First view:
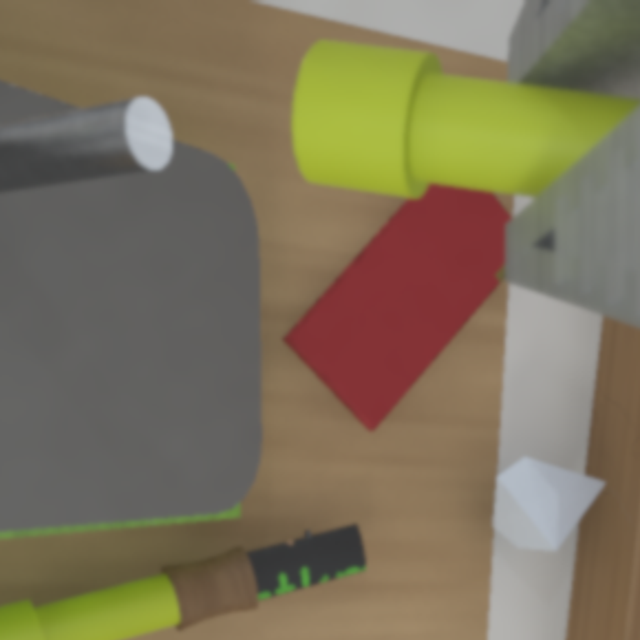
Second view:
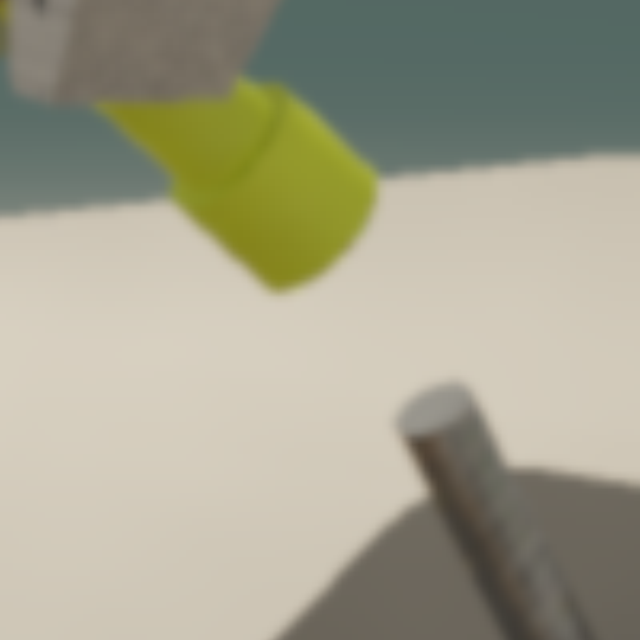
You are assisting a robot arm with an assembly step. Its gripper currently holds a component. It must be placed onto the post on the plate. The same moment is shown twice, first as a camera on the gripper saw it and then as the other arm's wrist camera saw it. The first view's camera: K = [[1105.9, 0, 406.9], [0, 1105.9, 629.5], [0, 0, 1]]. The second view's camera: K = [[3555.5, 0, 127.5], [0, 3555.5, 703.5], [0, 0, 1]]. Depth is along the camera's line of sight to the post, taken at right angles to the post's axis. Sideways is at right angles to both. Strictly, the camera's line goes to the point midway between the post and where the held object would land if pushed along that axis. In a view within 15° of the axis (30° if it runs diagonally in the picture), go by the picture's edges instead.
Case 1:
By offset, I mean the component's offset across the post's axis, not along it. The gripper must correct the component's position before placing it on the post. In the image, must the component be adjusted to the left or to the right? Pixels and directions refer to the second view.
To the right
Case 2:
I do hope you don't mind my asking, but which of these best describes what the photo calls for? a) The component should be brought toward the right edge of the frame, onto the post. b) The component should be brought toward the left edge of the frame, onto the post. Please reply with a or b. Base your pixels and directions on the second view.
a
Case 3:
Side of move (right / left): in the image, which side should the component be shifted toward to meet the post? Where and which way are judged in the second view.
Right
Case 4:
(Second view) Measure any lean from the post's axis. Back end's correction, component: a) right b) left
a
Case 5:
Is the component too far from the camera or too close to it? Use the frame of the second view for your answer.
Too close to the camera, by 1.0 mm.
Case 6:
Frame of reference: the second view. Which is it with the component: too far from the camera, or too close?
Too close to the camera, 1.0 mm.
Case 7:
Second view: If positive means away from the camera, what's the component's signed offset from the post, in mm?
-1.0 mm
